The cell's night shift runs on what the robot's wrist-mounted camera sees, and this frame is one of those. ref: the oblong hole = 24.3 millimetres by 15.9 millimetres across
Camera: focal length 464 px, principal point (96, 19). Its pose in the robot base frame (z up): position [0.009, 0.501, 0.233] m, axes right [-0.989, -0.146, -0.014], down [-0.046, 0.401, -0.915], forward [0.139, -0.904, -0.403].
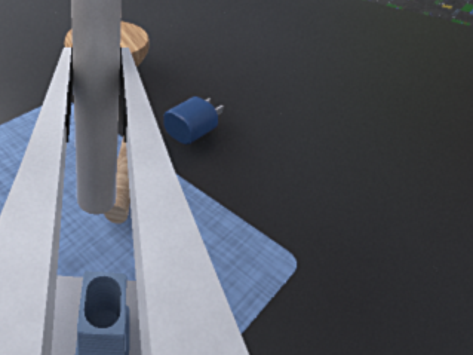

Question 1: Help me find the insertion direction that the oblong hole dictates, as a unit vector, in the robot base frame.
[0.00, 0.00, -1.00]
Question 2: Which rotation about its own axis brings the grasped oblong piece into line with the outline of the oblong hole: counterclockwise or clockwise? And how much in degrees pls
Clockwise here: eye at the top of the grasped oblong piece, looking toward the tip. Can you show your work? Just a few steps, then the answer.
Across its tip, its midline runs from (77, 189) to (115, 189)
Matched to the oblong hole, that would run from (77, 187) to (115, 190)
So it's rolled about 5° counterclockwise
=> 5° clockwise
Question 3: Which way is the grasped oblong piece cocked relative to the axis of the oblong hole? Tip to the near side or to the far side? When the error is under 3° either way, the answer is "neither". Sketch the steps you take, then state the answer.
Tip at (96, 189)
50 mm back along its center line: (96, 83)
If it were straight, that would be at (94, 76)
The difference has a component of 6.0 px to the near side
At about 1.55 px/mm, that's 6.0 / 1.55 = 3.9 mm
Its top leans asin(3.9 / 50) = 4° that way, so its tip points to the far side
=> Far side
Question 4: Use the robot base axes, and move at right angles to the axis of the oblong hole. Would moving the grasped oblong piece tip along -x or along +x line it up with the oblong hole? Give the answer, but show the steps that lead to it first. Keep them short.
Move right ≈ 2.0 mm, along [-0.99, -0.15, 0.00]
Move to the far side ≈ 0.6 mm, along [0.15, -0.99, 0.00]
x: 2.0 × -0.99 + 0.6 × 0.15 = -1.9 mm
=> -x
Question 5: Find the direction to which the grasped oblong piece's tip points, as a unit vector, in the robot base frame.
[0.03, -0.07, -1.00]
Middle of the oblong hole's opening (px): (102, 300)
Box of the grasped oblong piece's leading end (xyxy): [76, 166, 115, 214]
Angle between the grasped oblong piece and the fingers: 90°
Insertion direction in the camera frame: [0.01, 0.91, 0.40]
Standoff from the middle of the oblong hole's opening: 65.0 mm
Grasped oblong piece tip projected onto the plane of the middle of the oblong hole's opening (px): (98, 302)
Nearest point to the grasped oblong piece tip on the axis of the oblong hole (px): (101, 187)
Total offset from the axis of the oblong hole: 2.1 mm
